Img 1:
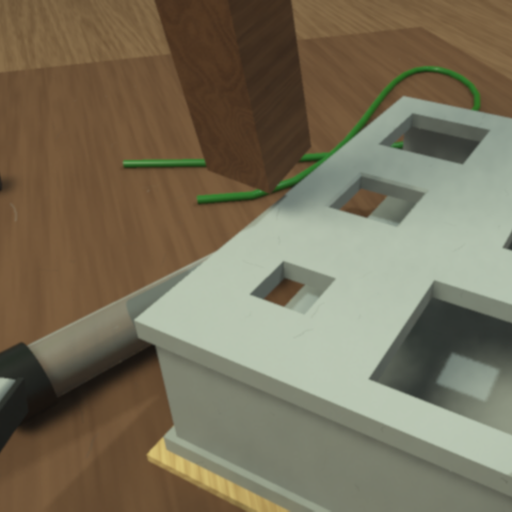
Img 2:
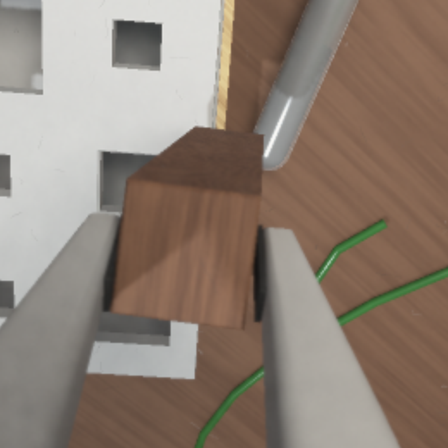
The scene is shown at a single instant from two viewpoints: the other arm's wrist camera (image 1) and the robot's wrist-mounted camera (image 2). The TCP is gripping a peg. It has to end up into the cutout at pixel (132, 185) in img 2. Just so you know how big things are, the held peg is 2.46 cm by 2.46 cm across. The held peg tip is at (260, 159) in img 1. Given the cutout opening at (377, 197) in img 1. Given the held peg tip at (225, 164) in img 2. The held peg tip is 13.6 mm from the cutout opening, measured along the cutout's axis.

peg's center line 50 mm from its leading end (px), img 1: (229, 19)
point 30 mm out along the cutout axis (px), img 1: (381, 115)
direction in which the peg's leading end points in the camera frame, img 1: [0.05, 0.64, 0.77]
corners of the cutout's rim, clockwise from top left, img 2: (99, 152), (166, 157), (163, 216), (98, 212)
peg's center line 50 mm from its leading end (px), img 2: (212, 192)
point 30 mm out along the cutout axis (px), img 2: (115, 224)
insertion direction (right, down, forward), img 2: [-0.01, -0.28, 0.96]
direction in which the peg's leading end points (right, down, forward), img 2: [0.02, -0.02, 1.00]
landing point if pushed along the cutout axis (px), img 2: (226, 149)
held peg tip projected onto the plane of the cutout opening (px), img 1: (263, 195)

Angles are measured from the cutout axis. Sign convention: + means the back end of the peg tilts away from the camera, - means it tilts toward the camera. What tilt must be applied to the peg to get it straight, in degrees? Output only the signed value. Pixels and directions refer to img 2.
+14

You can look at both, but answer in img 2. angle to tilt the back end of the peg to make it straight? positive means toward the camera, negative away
-14°

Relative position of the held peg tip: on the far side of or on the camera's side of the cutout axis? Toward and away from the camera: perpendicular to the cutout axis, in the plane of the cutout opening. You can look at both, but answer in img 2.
camera's side

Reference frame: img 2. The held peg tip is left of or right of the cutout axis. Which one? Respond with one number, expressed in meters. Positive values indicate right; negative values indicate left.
0.031

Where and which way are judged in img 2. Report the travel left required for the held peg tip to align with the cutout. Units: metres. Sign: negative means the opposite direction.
0.031

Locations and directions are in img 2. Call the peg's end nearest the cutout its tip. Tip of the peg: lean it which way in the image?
Left

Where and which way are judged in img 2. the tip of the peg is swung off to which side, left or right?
right

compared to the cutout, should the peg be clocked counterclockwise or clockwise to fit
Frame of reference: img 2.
counterclockwise

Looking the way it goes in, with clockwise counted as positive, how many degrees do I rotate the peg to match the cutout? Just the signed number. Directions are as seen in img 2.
-2

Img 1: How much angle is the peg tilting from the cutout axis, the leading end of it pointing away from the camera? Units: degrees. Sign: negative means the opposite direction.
14

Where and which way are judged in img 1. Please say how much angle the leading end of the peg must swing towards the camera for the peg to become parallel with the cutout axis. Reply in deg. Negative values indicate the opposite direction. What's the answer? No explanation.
14
